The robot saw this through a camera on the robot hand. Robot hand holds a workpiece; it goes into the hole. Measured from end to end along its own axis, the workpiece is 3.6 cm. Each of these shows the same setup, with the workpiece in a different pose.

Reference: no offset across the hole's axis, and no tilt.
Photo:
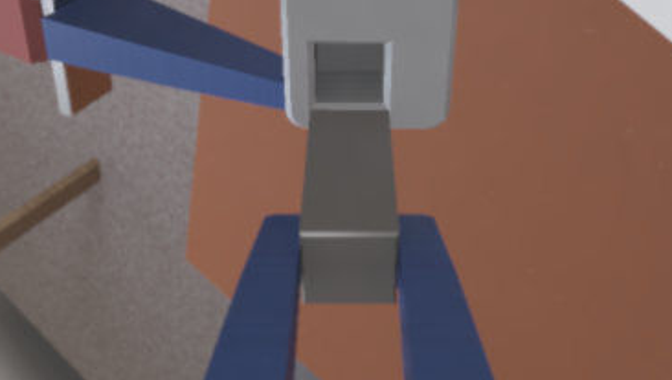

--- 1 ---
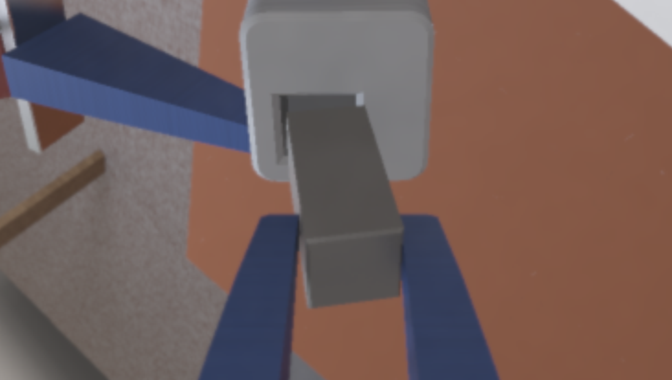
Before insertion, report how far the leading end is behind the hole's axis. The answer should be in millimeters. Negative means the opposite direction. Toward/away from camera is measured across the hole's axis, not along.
-5.2
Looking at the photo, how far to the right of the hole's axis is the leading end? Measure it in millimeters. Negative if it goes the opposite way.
+1.7
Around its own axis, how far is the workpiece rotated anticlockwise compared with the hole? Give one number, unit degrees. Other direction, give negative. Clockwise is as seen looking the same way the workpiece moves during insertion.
-1
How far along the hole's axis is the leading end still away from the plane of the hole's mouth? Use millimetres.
9.8 mm

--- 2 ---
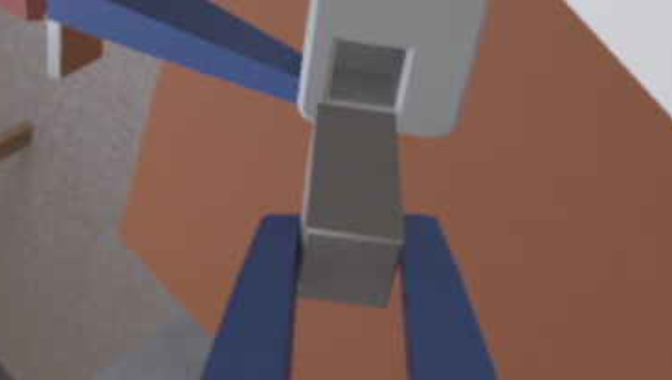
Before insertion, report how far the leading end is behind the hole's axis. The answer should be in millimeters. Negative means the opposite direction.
-1.9
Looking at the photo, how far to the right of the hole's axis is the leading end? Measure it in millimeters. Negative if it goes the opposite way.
-4.0
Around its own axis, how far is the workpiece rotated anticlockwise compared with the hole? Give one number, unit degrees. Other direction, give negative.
-1
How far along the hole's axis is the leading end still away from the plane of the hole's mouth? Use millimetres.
26.7 mm

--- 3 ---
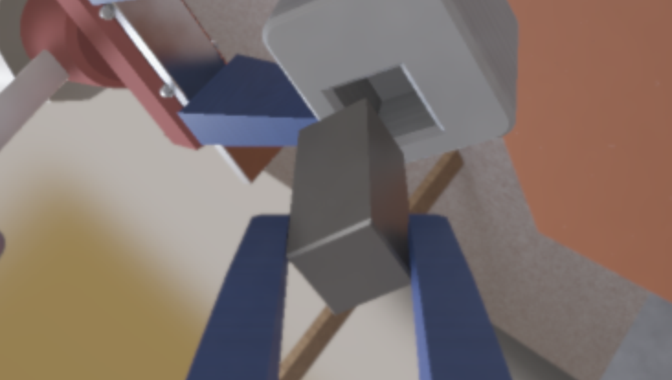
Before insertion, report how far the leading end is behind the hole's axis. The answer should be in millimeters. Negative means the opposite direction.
+4.2
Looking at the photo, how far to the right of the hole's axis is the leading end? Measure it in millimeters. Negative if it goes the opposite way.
-4.7
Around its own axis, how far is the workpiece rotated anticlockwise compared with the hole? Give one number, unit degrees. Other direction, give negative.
0
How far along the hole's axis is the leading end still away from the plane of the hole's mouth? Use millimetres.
6.7 mm
